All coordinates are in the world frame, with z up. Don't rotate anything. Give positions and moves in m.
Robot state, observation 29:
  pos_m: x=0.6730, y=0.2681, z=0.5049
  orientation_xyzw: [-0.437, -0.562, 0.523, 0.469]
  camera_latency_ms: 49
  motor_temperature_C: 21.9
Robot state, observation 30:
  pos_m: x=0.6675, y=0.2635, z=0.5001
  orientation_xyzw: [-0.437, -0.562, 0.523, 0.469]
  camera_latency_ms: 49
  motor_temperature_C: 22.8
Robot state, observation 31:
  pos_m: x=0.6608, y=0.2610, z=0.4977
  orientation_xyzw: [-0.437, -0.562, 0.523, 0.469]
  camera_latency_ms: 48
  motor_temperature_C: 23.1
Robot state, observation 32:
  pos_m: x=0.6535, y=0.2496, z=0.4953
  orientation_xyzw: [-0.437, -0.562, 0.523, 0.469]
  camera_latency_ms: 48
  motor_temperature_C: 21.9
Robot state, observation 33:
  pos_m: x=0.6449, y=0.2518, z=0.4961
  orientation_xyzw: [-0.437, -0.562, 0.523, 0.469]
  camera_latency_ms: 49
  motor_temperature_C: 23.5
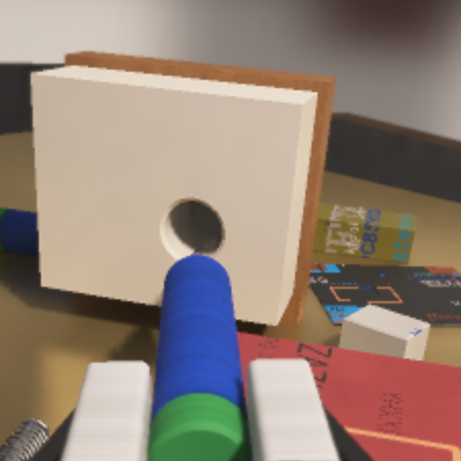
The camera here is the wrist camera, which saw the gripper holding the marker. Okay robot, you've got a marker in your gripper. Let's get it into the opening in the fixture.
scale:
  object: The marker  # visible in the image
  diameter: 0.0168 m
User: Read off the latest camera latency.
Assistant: 49 ms

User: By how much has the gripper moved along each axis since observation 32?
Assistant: x=-0.0086, y=0.0022, z=0.0008

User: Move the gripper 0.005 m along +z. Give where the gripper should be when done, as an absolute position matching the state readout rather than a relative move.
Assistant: x=0.6449, y=0.2518, z=0.5011
